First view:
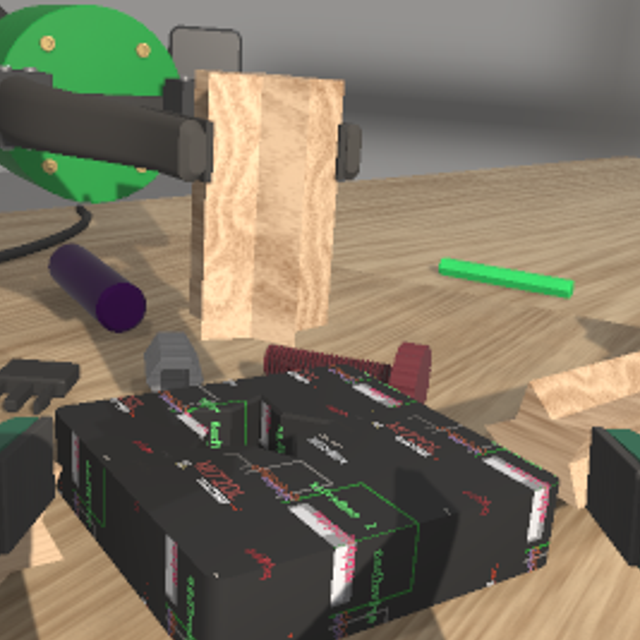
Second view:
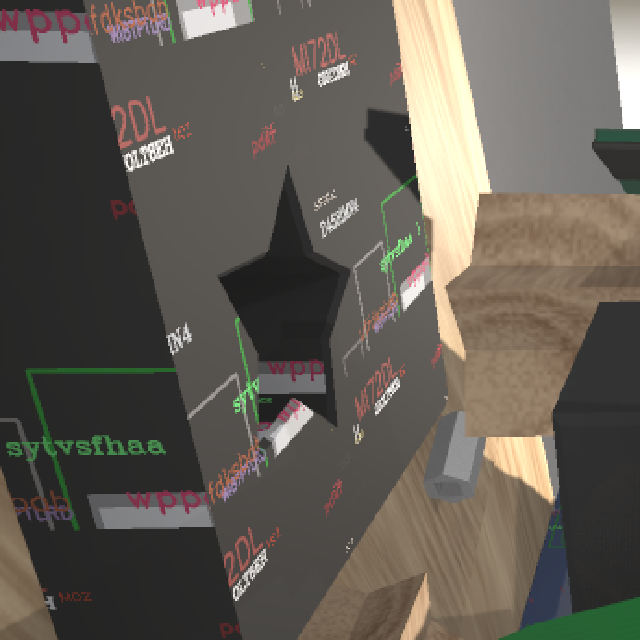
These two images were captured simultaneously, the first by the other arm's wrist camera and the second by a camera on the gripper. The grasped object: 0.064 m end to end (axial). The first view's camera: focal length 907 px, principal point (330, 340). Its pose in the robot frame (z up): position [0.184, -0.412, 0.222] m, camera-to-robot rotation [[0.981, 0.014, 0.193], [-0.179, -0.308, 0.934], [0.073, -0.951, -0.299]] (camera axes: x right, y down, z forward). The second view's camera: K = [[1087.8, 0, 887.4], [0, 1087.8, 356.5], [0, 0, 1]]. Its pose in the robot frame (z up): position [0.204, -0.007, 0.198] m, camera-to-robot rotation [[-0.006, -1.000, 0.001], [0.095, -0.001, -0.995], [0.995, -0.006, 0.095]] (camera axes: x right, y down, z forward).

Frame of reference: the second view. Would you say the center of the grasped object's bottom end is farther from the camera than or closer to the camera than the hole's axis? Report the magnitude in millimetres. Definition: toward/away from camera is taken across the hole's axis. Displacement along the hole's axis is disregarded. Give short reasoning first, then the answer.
The second view: tip at (483, 322), hole at (295, 320)
The first view: tip at (255, 325), hole at (252, 424)
Let g be the gap along the axis, d the offset away from the second view's camera, and s the offset downward in the second view
s ≈ 0.4 mm
In the second view it looks 25.7 mm out along the axis: 0.92 g + 0.39 d = 25.7
In the first view it looks 26.3 mm out along the axis: 0.92 g - 0.39 d - 0.06 s = 26.3
Solving: g = 28.3 mm, d = -0.8 mm
Final answer: Closer, 0.8 mm
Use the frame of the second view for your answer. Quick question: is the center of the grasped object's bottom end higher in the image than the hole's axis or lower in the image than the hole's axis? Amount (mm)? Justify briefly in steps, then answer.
Tip at (483, 322), hole at (295, 320)
Gap along the axis ≈ 28.2 mm
Pushed straight in, it lands at (292, 322)
Its miss has a component of 2.5 px down in the image
Scale that way ≈ 6.53 px/mm
Offset = 2.5 / 6.53 = 0.4 mm
Final answer: Lower, 0.4 mm
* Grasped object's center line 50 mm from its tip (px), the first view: (264, 134)
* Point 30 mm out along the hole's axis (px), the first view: (257, 320)
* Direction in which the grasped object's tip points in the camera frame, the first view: [-0.07, 0.95, 0.30]
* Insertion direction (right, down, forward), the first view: [-0.07, 0.95, 0.30]
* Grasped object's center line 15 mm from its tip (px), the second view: (582, 321)
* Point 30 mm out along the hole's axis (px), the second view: (496, 319)
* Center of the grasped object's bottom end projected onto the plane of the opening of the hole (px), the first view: (250, 423)
